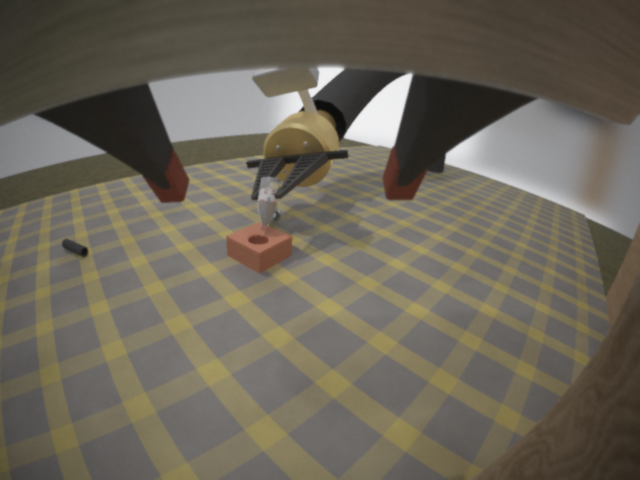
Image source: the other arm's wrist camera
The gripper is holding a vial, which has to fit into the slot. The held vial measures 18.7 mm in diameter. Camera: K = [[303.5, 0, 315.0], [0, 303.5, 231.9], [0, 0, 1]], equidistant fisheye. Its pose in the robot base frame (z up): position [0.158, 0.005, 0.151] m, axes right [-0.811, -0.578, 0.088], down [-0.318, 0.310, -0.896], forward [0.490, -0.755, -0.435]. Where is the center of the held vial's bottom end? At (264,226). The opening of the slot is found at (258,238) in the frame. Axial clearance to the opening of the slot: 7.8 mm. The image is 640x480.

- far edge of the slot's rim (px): (258,234)
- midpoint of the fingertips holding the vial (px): (265,197)
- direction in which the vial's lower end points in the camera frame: [-0.12, 0.99, -0.09]
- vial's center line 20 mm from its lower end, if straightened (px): (264,206)
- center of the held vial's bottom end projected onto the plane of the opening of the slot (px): (264,233)
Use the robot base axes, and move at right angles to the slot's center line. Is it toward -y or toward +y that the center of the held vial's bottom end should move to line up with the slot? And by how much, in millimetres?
11 mm +y
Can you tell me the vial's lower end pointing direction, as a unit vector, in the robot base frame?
[-0.26, 0.45, -0.86]
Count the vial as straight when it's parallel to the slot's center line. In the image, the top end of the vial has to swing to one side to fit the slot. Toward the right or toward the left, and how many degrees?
Toward the left, 7.2°
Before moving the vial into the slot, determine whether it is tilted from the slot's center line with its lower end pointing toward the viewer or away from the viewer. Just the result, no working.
toward
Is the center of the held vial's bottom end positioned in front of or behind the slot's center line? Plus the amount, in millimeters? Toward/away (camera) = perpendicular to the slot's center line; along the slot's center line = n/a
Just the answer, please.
10 mm behind
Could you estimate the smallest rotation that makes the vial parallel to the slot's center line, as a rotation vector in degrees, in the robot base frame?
[-27, -16, 0]
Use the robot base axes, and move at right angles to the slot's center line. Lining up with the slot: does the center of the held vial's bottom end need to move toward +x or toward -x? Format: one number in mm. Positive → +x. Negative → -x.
-4
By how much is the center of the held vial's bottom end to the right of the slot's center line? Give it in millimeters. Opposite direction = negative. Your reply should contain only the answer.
5
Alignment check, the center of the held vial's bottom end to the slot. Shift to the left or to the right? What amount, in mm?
5 mm left
